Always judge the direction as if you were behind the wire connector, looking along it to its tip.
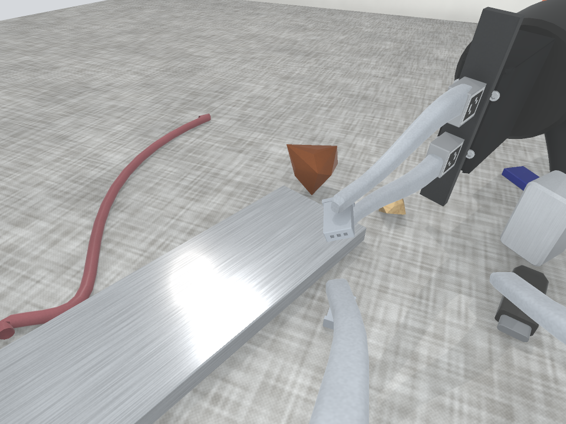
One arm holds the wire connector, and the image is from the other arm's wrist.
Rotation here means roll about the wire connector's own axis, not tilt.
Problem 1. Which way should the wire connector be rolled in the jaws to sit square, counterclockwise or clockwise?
counterclockwise
